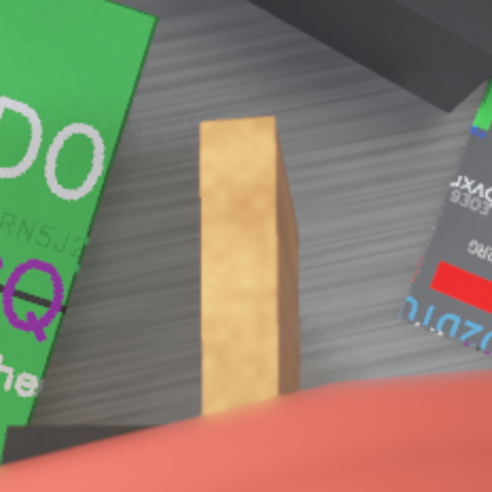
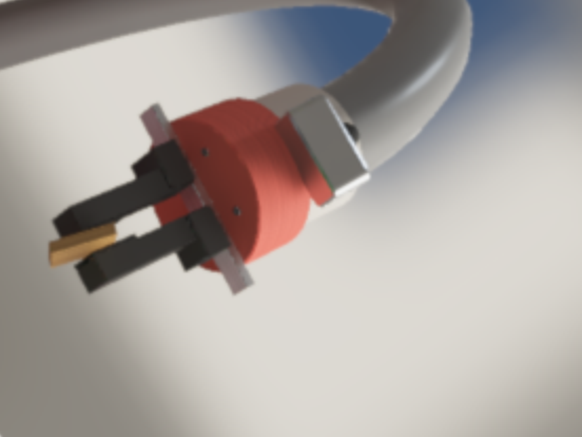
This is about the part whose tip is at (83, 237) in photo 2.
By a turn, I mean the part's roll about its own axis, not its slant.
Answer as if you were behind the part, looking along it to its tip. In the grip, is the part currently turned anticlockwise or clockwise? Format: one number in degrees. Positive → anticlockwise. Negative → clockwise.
11
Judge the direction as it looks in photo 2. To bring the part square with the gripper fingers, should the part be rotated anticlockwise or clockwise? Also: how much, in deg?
11 degrees anticlockwise
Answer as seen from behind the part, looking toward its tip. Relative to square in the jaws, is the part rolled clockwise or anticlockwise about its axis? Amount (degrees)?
11 degrees anticlockwise
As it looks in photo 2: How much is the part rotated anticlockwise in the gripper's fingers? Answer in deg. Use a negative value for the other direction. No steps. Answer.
-11
